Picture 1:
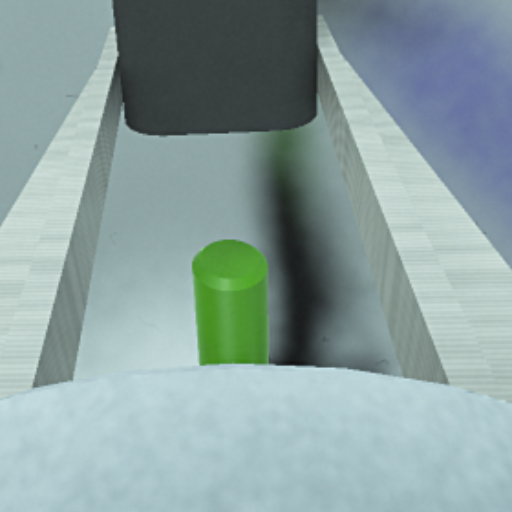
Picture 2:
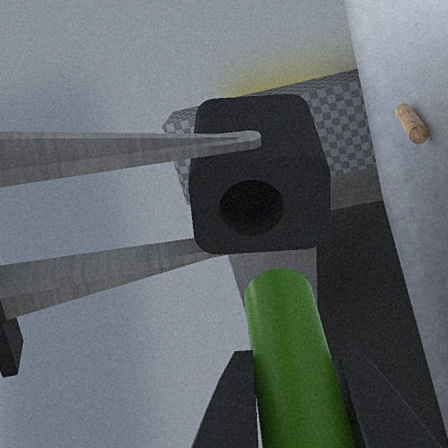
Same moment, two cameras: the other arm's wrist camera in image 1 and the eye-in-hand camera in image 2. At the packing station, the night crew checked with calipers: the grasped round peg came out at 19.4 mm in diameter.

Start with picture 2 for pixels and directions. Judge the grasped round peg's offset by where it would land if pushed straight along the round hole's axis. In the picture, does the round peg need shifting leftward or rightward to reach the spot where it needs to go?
It needs shifting leftward.
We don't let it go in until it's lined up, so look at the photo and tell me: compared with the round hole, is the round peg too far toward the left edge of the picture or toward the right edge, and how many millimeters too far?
Toward the right edge, 6 mm
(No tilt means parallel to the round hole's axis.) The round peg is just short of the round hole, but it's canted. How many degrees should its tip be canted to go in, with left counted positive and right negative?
-3°
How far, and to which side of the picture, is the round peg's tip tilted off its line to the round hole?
3° to the left
